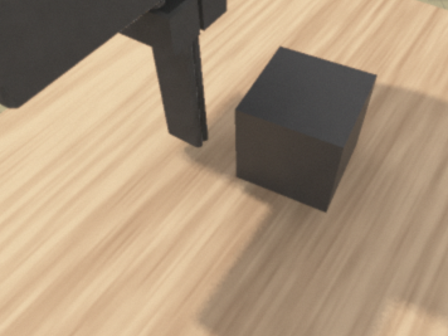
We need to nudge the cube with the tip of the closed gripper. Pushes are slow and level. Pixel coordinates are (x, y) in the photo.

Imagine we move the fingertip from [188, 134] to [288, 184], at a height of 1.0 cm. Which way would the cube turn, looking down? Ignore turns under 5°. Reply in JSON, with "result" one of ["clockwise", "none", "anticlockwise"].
{"result": "anticlockwise"}
